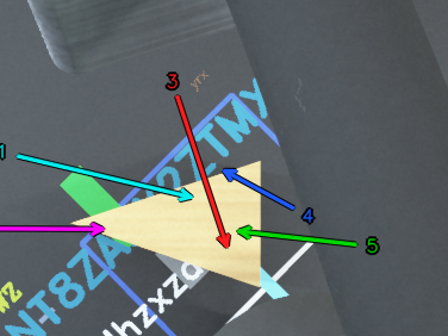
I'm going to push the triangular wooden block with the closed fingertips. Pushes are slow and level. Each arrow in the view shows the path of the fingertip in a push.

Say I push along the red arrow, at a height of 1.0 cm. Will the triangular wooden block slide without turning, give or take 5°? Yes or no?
No
